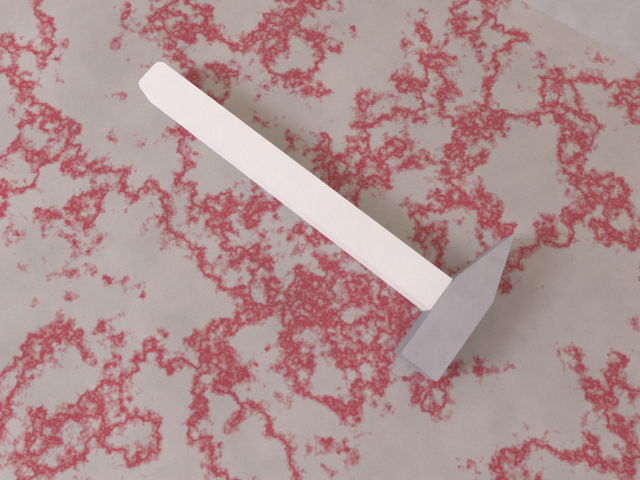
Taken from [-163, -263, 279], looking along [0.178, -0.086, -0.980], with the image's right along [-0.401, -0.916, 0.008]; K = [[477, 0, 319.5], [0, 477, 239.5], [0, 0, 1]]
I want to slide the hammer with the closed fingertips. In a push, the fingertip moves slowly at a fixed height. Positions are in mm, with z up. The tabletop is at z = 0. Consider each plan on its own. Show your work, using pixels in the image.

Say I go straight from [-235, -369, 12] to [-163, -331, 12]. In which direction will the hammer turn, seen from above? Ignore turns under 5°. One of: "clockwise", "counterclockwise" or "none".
Center of mass: [429, 294]
Path: [547, 379] to [426, 287]
Looking along the push, its line passes 2 mm right of the center of mass.
That leaves almost no lever to turn it.
Answer: none

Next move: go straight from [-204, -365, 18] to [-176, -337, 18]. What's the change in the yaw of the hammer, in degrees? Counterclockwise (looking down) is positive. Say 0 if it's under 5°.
Center of mass: [429, 294]
Path: [519, 329] to [449, 302]
Looking along the push, its line passes 1 mm left of the center of mass.
That leaves almost no lever to turn it.
Answer: 0

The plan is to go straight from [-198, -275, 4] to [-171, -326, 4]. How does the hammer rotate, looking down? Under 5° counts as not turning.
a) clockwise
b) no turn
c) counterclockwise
Center of mass: [429, 294]
Path: [359, 387] to [420, 303]
The line of the push goes through the center of mass.
That leaves almost no lever to turn it.
Answer: b
